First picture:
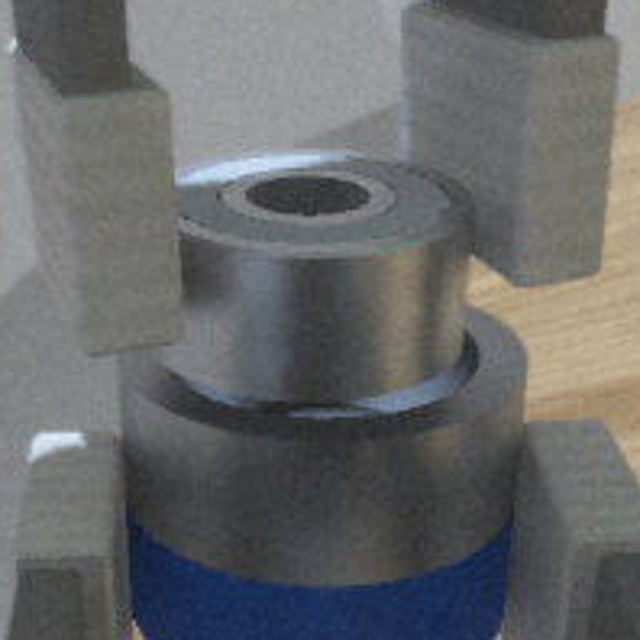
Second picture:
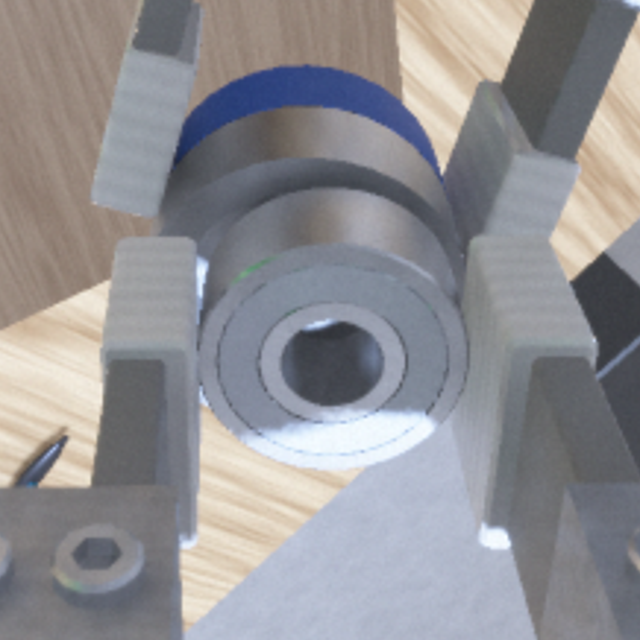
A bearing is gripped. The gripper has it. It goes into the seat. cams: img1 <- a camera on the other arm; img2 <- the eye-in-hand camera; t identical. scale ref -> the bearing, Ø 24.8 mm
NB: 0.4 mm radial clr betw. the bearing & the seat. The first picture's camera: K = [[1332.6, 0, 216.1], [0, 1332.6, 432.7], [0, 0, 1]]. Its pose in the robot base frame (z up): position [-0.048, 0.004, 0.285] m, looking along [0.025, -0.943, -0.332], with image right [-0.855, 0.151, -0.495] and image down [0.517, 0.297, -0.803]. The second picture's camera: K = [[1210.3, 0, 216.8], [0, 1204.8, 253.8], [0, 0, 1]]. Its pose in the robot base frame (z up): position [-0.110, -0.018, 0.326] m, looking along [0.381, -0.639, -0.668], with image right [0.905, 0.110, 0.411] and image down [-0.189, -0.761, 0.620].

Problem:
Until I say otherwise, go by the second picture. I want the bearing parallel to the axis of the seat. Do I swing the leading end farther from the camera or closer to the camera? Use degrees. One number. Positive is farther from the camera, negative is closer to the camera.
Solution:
-1
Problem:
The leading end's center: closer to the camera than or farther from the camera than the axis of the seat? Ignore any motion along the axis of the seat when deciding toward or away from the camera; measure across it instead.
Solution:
Closer
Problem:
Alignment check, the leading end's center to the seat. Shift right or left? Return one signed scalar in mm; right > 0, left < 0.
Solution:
-2.4
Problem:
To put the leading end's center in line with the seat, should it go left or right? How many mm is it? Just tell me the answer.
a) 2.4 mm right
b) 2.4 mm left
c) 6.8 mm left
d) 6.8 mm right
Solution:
b
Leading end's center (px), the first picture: (304, 331)
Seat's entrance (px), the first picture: (320, 348)
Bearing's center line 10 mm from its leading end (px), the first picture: (307, 210)
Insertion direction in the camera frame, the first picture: [0.02, 0.89, 0.45]
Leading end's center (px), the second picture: (327, 300)
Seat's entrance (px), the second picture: (303, 304)
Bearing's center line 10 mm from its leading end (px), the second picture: (331, 357)
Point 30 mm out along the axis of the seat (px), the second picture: (312, 506)
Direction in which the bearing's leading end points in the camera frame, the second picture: [0.04, -0.49, 0.87]
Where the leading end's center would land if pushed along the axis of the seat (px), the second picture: (326, 286)
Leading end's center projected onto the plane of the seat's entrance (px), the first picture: (303, 361)
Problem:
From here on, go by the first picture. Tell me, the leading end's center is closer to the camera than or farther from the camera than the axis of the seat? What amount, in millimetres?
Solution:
2.8 mm closer
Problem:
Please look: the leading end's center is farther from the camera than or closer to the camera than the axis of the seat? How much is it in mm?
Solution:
2.8 mm closer
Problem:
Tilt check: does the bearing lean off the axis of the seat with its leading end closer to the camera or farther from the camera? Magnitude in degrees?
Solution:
1 degree farther
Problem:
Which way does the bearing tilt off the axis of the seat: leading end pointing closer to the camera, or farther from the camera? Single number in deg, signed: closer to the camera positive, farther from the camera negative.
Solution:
-1
